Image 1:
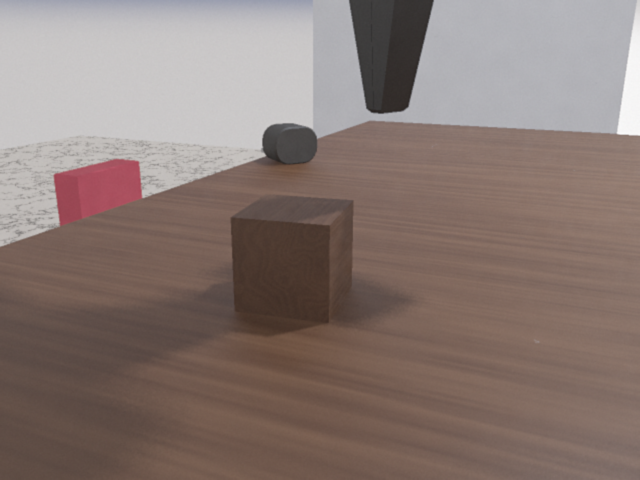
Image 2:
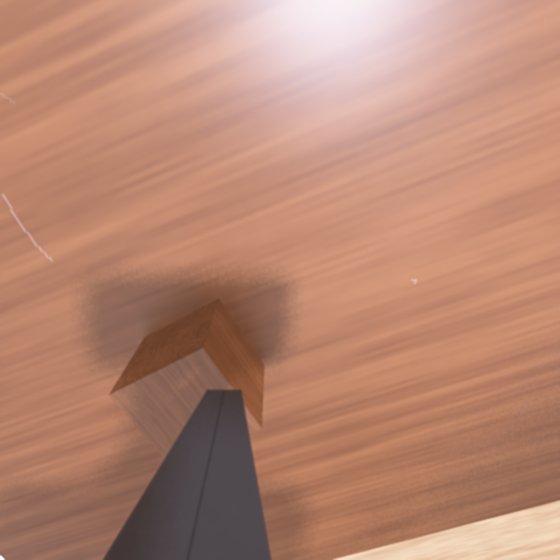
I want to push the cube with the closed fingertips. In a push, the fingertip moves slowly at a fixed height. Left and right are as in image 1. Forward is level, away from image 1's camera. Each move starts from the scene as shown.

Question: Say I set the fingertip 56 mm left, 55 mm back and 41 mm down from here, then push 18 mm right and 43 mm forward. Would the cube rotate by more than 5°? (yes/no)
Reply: no

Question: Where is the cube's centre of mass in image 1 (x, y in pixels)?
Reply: [295, 254]

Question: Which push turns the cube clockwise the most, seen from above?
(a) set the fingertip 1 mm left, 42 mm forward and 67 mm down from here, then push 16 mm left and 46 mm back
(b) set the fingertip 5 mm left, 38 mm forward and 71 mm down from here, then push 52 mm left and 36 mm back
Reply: (a)
